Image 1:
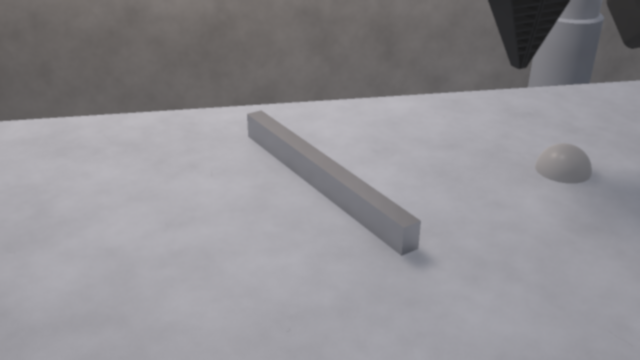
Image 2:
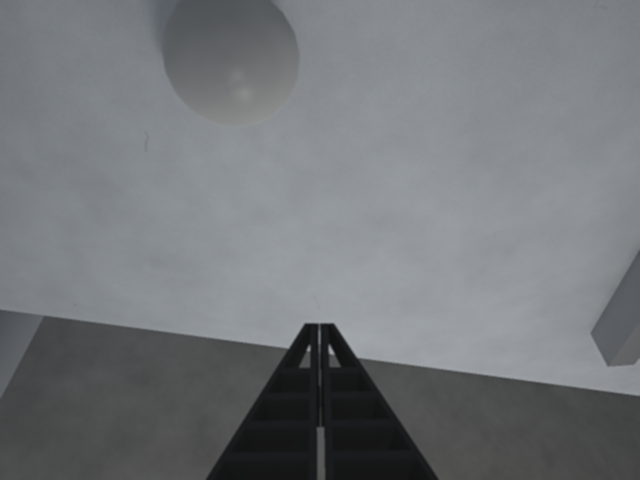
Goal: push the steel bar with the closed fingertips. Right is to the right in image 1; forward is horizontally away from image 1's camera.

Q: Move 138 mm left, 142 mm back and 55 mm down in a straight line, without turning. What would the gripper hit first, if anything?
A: Nothing
